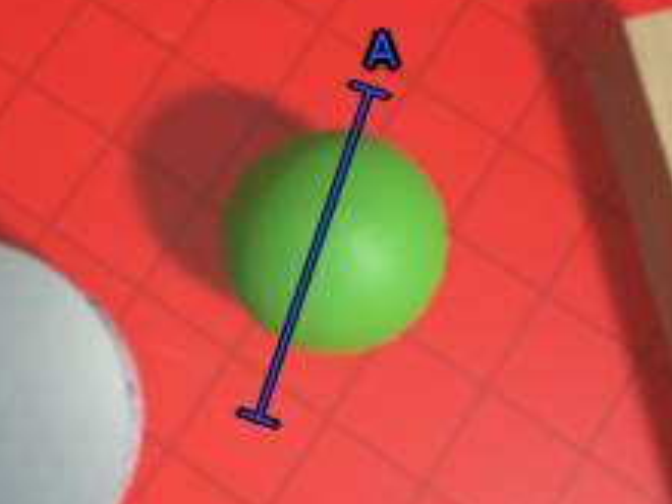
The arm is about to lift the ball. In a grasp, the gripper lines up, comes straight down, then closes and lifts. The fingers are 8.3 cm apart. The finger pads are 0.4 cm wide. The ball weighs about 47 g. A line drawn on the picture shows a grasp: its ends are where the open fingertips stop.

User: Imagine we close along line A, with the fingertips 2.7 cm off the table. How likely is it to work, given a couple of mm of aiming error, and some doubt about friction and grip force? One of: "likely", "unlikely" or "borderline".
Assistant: likely
